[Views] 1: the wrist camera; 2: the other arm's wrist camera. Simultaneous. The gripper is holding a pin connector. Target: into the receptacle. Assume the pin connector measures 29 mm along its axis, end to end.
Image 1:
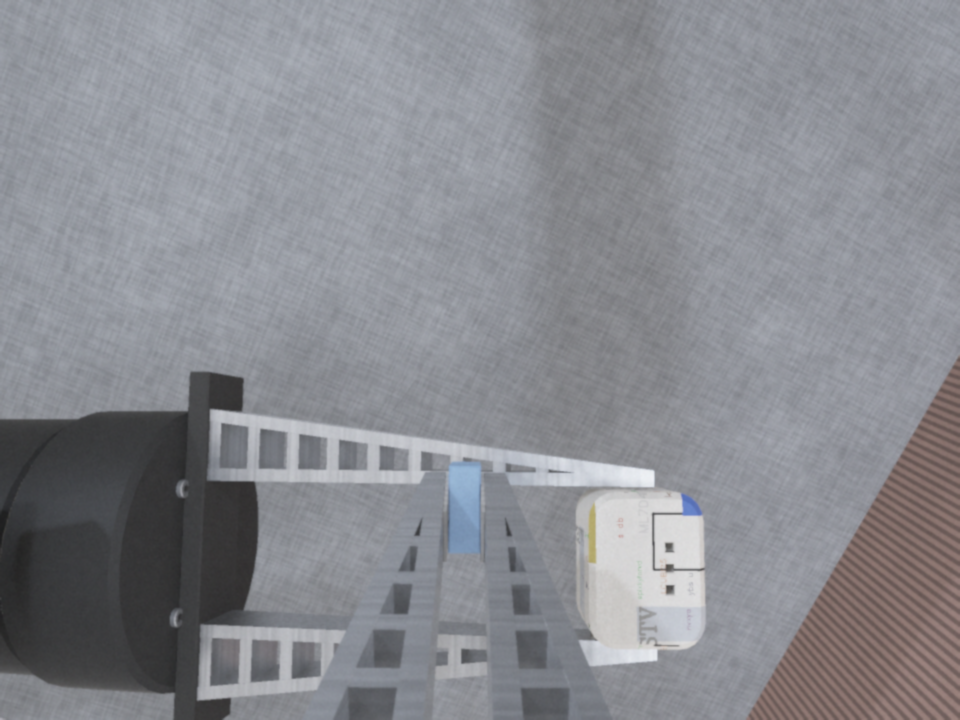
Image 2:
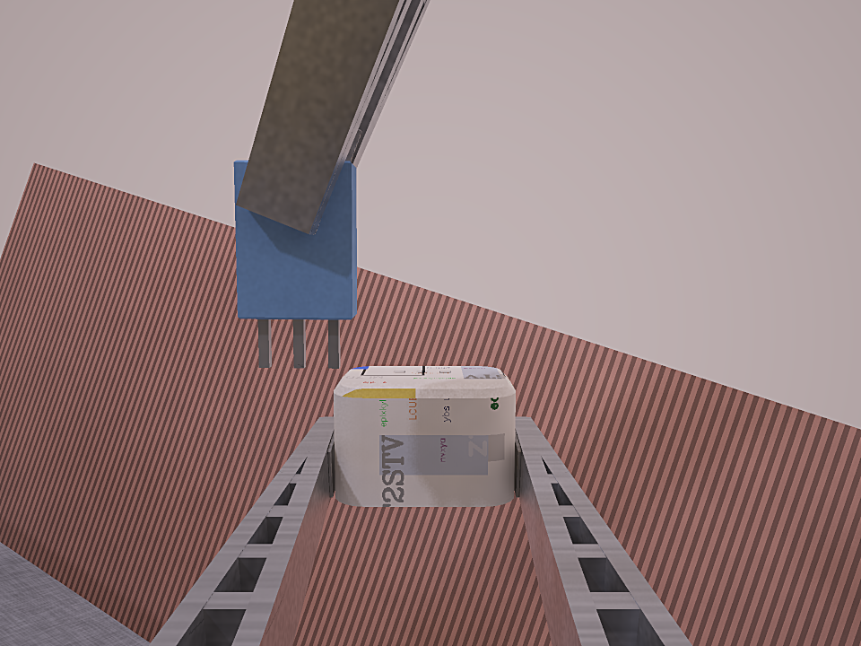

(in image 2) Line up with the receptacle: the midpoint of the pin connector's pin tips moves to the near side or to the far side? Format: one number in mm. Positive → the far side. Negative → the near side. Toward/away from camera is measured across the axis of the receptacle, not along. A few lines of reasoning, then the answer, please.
Image 2: tip at [299, 367], receptacle at [422, 371]
Image 1: tip at [466, 496], receptacle at [670, 568]
Let g be the gap along the axis, d the offset away from image 2's camera, and s the offset to the right in image 2
s ≈ -21.5 mm
In image 2 it looks 0.7 mm out along the axis: 0.98 g + 0.18 d + 0.01 s = 0.7
In image 1 it looks -45.3 mm out along the axis: 0.29 g + 0.76 d + 0.58 s = -45.3
Solving: g = 9.5 mm, d = -46.8 mm
Answer: 46.8
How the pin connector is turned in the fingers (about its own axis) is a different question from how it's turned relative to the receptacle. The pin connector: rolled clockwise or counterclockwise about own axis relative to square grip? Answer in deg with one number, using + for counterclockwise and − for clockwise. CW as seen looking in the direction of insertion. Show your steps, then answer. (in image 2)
Across its tip, its midline runs from [260, 366] to [339, 367]
Square in the fingers, that would run from [260, 366] to [339, 367]
So it's rolled about 0°
Answer: 0
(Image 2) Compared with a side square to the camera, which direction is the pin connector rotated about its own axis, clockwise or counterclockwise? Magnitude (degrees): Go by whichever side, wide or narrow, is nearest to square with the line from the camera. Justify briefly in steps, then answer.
Across its tip, its midline runs from [260, 366] to [339, 367]
Square to the camera, that would run from [259, 368] to [339, 366]
So it's rolled about 11° clockwise
Answer: 11 degrees clockwise
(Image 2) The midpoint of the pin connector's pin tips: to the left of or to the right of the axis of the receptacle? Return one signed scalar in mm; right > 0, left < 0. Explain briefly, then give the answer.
Tip at [299, 367], receptacle at [422, 371]
Gap along the axis ≈ 9.9 mm
Pushed straight in, it lands at [301, 432]
Its miss has a component of 116.9 px left
Scale that way ≈ 5.43 px/mm
Offset = 116.9 / 5.43 = 21.5 mm
Answer: -21.5
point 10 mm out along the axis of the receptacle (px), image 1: [681, 576]
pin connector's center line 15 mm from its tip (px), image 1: [465, 502]
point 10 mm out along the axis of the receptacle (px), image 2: [422, 326]
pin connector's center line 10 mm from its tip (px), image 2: [298, 299]
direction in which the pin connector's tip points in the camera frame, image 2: [-0.01, 0.99, 0.12]
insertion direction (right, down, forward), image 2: [0.00, 0.99, 0.11]
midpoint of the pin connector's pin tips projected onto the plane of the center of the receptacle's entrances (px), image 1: [466, 493]
